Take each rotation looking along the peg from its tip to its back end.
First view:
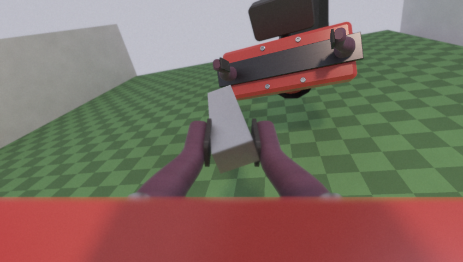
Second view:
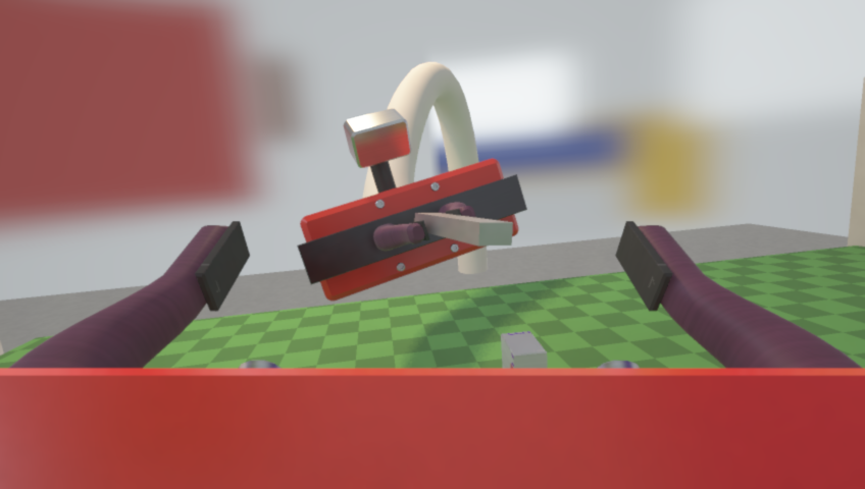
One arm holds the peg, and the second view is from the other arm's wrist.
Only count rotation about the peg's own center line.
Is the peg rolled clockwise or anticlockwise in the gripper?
clockwise
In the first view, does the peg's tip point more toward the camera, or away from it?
away
